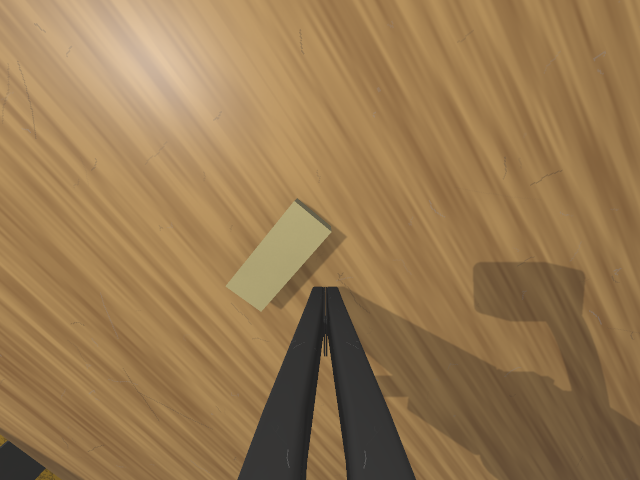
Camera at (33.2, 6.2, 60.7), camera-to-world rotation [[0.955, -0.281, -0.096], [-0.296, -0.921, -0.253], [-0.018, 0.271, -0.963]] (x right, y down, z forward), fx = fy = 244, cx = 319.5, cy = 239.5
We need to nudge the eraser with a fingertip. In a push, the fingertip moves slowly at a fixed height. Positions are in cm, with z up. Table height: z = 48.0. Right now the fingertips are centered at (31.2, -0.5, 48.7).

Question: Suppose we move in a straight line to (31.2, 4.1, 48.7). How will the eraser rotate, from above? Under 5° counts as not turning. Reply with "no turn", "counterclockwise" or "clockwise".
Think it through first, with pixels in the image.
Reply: The push goes from (325, 302) to (299, 223).
In the image, it goes mostly up.
The center of mass is at (278, 255).
The push's line passes right of the center of mass.
Pushing up, right of the center of mass, turns it counterclockwise.
Answer: counterclockwise

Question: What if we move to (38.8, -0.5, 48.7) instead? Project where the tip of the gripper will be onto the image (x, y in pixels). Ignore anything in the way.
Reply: (465, 264)

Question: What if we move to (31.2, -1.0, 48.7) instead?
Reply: (328, 310)
